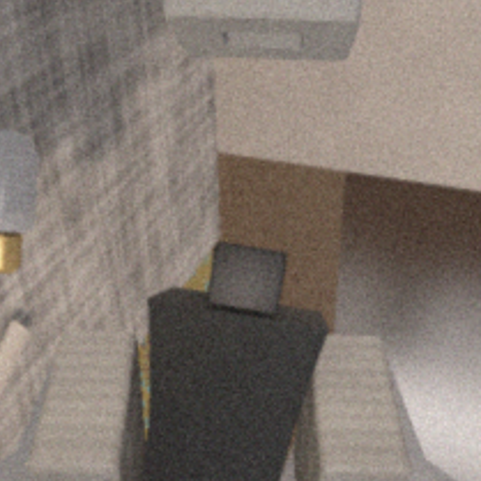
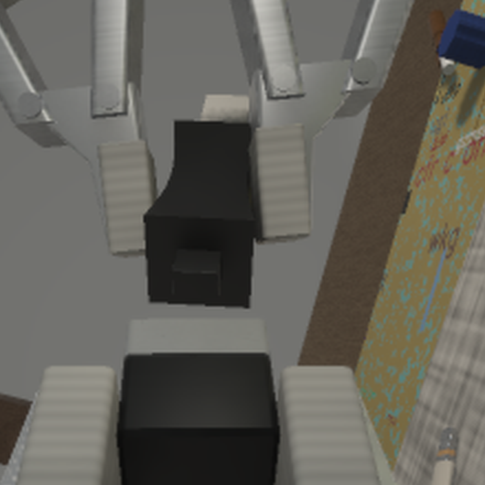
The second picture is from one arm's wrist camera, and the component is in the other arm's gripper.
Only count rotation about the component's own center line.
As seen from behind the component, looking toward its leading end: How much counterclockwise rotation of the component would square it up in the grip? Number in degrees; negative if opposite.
-5
